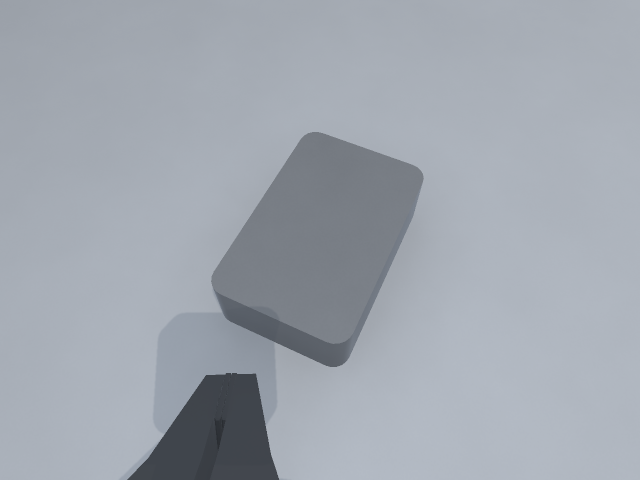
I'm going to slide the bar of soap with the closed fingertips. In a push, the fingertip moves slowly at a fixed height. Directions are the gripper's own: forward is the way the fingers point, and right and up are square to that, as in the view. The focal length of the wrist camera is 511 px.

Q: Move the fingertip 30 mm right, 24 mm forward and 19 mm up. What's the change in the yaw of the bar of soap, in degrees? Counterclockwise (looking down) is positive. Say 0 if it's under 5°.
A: 10

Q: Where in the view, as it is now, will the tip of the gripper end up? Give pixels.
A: [315, 311]

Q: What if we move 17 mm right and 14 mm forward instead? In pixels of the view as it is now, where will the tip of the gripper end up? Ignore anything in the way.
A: [281, 367]
